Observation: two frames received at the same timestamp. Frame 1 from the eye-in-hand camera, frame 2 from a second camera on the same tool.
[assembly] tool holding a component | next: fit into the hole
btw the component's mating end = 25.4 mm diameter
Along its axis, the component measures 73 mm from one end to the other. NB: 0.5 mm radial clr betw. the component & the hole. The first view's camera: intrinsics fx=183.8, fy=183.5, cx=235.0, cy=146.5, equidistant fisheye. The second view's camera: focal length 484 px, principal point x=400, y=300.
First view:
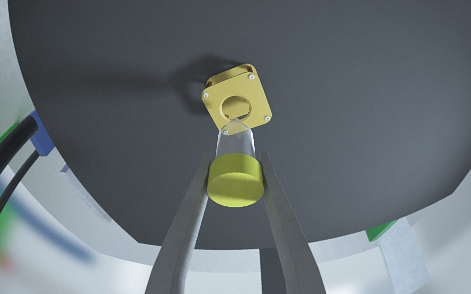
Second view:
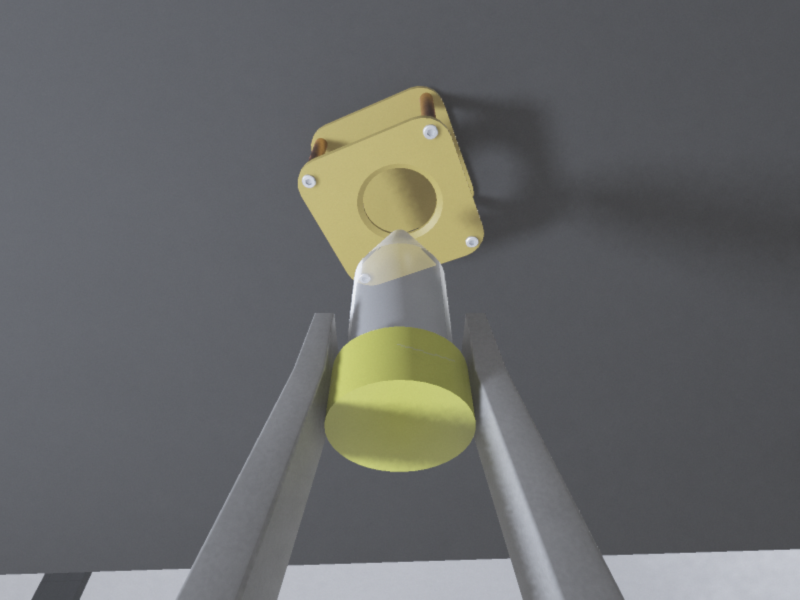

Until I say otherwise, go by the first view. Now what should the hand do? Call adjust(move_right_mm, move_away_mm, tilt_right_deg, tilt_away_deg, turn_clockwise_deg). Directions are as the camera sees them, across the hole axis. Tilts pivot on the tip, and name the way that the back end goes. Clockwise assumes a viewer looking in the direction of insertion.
adjust(-0.1, -0.1, 0, 0, 0)
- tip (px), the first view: x=235, y=121
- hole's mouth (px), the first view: x=235, y=109
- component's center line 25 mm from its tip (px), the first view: x=235, y=138
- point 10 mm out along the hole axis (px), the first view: x=235, y=114
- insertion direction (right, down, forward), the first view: [0.00, -0.63, 0.78]
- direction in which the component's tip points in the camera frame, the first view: [0.00, -0.63, 0.78]
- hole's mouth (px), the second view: x=399, y=204
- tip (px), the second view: x=399, y=238
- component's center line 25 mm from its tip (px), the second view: x=399, y=286
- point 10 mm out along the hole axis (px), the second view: x=399, y=218
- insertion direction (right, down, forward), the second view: [0.00, -0.63, 0.77]
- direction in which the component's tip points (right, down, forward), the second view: [0.00, -0.63, 0.77]
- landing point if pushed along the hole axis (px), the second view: x=399, y=204
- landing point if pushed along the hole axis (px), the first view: x=235, y=109
